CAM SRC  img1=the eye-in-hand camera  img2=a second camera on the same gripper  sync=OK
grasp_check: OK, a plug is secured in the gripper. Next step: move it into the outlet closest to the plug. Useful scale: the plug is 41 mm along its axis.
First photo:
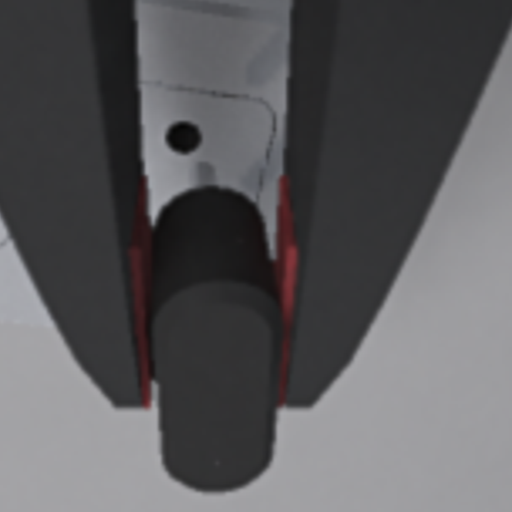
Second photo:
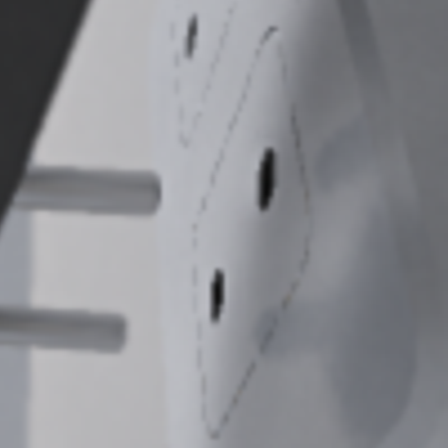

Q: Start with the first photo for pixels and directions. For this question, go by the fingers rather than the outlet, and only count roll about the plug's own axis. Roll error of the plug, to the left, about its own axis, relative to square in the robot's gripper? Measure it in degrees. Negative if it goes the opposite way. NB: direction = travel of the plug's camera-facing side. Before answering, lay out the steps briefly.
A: Across its tip, its midline runs from [189, 223] to [215, 222]
Square in the fingers, that would run from [189, 223] to [215, 222]
So it's rolled about 0°
Answer: 0
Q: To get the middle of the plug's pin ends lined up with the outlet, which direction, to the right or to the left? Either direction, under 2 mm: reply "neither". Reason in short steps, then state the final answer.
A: Tip at [202, 223], outlet at [175, 187]
Gap along the axis ≈ 10.0 mm
Pushed straight in, it lands at [201, 190]
Its miss has a component of 26.4 px to the right
Scale that way ≈ 5.81 px/mm
Offset = 26.4 / 5.81 = 4.5 mm
Answer: left
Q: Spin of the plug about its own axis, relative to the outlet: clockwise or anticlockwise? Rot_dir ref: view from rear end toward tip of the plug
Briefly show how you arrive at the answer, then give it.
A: Across its tip, its midline runs from [189, 223] to [215, 222]
Matched to the outlet, that would run from [190, 221] to [215, 224]
So it's rolled about 10° anticlockwise
Answer: anticlockwise
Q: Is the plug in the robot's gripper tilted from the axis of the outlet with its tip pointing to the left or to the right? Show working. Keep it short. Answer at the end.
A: Tip at [202, 223]
30 mm back along its center line: [214, 351]
If it were straight, that would be at [206, 350]
The difference has a component of 7.7 px to the right
At about 7.46 px/mm, that's 7.7 / 7.46 = 1.0 mm
Its rear end leans asin(1.0 / 30) = 2° that way, so its tip points to the left
Answer: left
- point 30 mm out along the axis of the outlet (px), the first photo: [173, 298]
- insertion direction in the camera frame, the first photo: [-0.03, -0.66, 0.75]
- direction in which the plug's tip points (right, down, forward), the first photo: [-0.06, -0.66, 0.75]
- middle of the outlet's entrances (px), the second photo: [239, 241]
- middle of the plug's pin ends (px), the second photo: [140, 268]
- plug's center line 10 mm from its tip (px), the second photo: [38, 261]
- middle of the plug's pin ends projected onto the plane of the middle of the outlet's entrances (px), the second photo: [244, 278]
